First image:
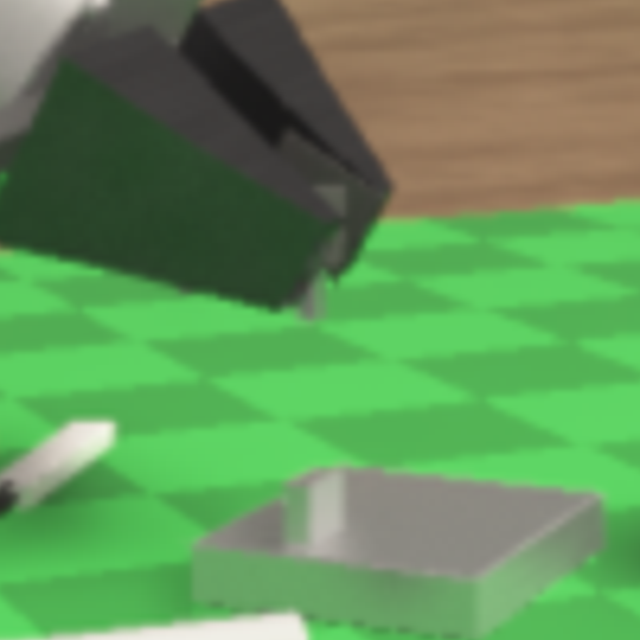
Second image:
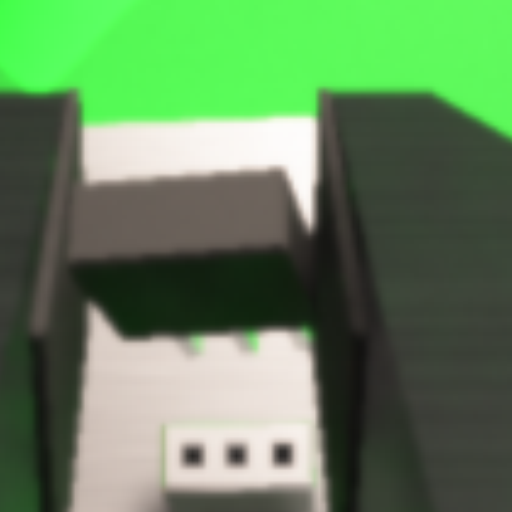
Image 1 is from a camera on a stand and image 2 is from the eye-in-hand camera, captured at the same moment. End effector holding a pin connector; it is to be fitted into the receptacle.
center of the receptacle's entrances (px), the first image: [312, 474]
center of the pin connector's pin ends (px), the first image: [310, 322]
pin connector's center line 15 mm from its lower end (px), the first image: [316, 226]
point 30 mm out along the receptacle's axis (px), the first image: [309, 287]
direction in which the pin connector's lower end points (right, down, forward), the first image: [-0.06, 1.00, 0.03]
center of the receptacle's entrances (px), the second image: [237, 454]
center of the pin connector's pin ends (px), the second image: [249, 345]
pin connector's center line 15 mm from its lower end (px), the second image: [199, 258]
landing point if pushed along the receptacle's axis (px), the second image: [264, 439]
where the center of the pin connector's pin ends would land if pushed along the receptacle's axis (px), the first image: [313, 478]

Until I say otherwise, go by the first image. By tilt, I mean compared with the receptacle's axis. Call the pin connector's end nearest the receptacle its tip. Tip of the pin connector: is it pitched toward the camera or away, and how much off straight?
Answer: Toward, 6°

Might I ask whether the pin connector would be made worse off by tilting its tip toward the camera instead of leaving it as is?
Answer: Yes

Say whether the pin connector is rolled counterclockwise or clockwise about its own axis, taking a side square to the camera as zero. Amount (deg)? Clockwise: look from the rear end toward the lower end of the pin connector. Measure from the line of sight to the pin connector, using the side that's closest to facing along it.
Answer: Unclear from this view: probably between 73° clockwise and 15° clockwise. A closer look or another angle would help.

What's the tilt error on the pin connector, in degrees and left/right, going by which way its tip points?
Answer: 5° left

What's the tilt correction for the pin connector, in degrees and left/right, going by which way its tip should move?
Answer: 5° right

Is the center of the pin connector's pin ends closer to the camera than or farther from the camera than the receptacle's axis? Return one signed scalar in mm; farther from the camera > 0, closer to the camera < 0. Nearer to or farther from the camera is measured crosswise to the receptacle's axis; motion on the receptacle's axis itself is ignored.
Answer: -2.4

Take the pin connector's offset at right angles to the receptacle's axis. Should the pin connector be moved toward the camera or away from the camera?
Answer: away from the camera

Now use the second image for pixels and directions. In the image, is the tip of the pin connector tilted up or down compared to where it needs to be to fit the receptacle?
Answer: down

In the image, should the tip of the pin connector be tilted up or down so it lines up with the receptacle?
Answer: up
